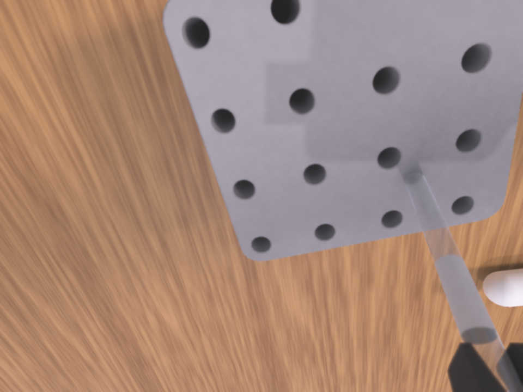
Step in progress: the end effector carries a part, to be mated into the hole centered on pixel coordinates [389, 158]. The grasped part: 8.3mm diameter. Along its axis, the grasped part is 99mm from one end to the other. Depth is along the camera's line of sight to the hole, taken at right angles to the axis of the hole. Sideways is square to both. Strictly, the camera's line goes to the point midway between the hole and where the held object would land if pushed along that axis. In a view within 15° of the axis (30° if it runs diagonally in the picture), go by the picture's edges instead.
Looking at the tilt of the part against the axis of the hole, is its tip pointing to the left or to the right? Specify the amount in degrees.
Right, 12°
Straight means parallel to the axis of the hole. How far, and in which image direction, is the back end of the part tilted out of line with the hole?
12° to the left
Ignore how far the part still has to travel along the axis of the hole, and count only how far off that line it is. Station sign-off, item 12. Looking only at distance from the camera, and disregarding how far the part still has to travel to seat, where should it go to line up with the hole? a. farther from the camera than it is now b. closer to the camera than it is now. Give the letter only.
b
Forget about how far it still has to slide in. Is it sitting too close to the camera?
No
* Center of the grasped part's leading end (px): (414, 180)
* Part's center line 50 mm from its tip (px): (449, 264)
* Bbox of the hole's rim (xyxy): [377, 147, 401, 168]
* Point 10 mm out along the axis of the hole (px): (398, 167)
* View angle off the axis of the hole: 31°
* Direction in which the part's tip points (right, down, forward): [0.17, -0.59, 0.79]
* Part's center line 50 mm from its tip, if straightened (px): (484, 250)
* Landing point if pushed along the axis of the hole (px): (412, 177)
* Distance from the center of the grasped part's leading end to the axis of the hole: 15.8 mm
